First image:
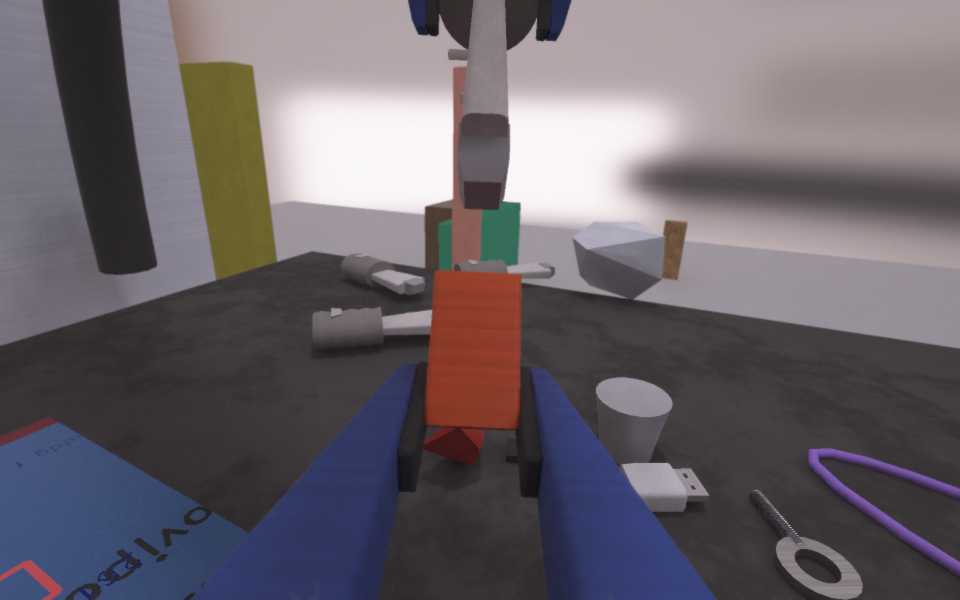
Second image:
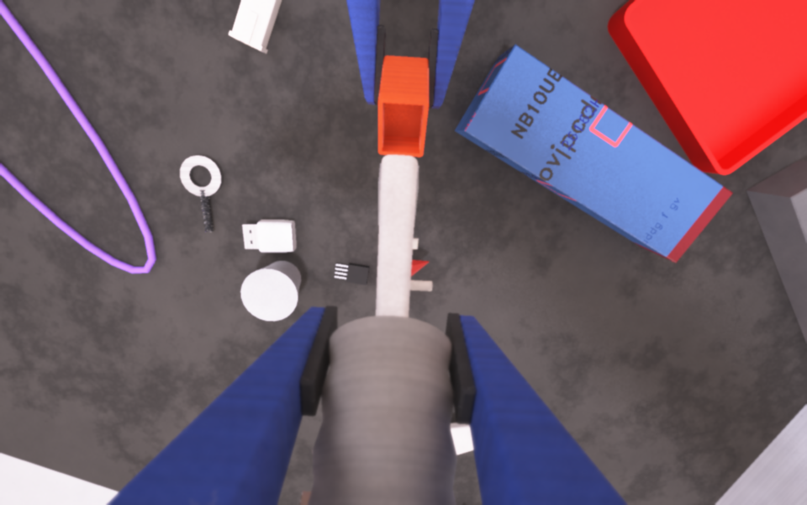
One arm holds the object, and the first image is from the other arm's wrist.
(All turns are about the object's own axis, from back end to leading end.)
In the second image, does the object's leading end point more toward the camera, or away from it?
away
